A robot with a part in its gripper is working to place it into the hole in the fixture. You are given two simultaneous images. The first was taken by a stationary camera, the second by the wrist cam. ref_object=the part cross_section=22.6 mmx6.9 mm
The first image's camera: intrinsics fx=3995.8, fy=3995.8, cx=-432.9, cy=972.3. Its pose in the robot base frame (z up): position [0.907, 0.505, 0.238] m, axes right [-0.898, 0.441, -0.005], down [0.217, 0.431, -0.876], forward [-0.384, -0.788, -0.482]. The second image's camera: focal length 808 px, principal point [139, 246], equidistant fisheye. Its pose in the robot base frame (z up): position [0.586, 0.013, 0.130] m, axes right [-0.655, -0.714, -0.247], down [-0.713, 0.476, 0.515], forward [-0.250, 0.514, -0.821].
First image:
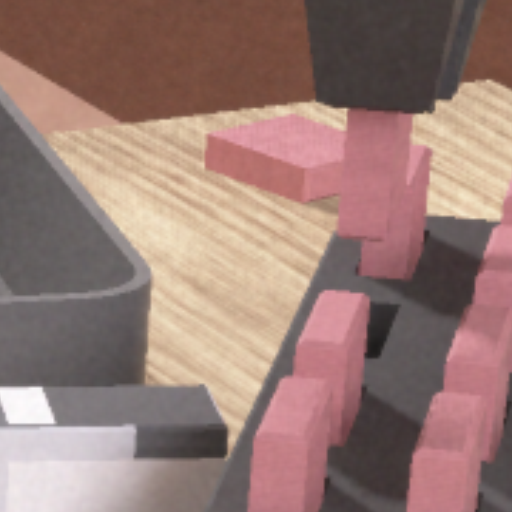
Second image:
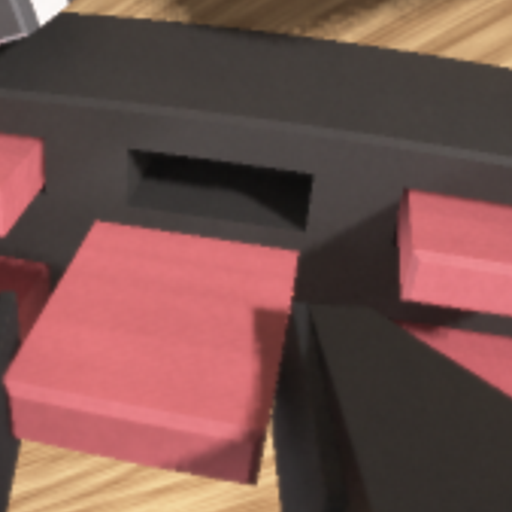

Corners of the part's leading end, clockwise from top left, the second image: [106, 225], [289, 253], [284, 291], [106, 263]

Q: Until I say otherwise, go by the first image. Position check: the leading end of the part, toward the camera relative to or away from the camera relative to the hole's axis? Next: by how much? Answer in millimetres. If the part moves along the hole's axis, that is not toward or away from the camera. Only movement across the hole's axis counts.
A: 0.3 mm away
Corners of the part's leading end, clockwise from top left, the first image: [363, 194], [398, 198], [379, 242], [343, 238]
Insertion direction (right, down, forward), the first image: [0.01, 0.88, 0.48]

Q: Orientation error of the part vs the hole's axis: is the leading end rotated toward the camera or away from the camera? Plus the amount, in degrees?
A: 0°
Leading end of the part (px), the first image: [371, 218]
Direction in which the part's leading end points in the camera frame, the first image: [0.01, 0.88, 0.48]
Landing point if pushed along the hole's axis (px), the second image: [219, 190]
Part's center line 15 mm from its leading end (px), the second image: [165, 340]
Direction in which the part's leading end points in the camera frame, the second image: [0.25, -0.51, 0.82]
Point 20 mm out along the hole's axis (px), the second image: [186, 274]
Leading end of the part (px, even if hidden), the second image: [195, 258]
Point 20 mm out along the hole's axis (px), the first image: [372, 195]
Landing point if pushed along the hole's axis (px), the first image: [360, 327]
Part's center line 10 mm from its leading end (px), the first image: [377, 150]
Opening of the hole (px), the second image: [217, 190]
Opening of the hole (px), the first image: [360, 328]
